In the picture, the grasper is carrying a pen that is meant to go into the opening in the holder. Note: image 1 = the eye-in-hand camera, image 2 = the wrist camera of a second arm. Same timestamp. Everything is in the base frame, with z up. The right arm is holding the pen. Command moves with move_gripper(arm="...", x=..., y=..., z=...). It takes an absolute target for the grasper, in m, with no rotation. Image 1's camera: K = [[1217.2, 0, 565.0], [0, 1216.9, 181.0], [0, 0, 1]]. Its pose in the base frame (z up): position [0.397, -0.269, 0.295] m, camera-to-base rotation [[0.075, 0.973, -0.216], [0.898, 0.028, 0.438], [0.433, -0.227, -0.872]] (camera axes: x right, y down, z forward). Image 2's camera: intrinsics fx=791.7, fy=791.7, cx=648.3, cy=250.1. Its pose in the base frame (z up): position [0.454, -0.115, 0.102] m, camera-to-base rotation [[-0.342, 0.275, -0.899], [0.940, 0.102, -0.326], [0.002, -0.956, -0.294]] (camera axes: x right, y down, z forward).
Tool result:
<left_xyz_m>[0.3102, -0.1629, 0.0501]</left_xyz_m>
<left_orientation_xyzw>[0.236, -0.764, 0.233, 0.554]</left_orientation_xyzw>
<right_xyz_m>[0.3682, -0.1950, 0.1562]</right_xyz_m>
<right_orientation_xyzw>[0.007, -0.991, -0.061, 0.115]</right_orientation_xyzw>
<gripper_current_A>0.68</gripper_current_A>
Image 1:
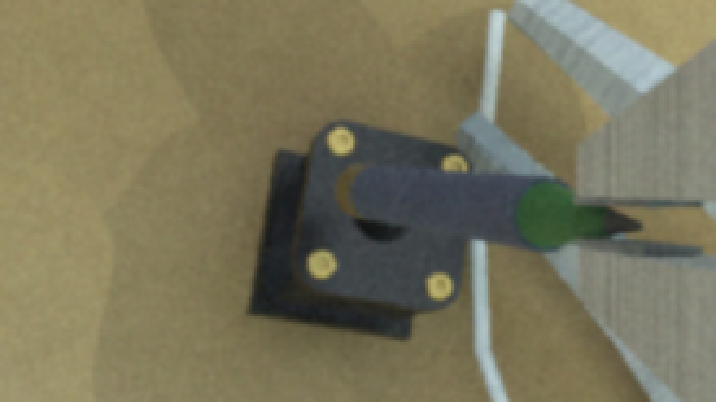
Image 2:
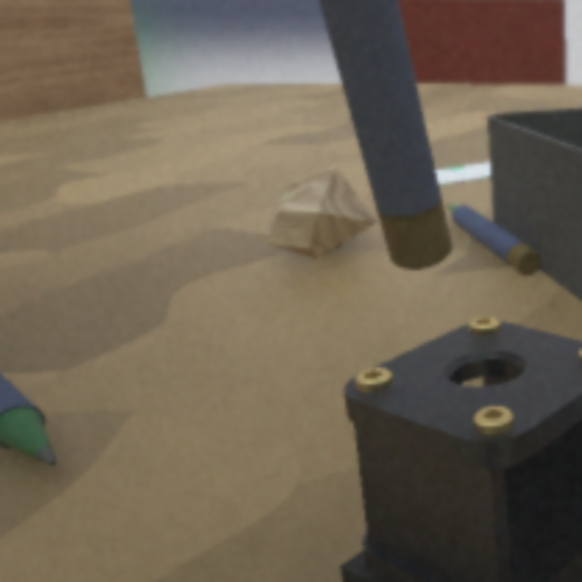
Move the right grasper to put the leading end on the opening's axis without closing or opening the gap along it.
move_gripper(arm="right", x=0.3679, y=-0.1838, z=0.1562)

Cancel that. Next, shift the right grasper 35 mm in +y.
move_gripper(arm="right", x=0.3682, y=-0.1600, z=0.1562)
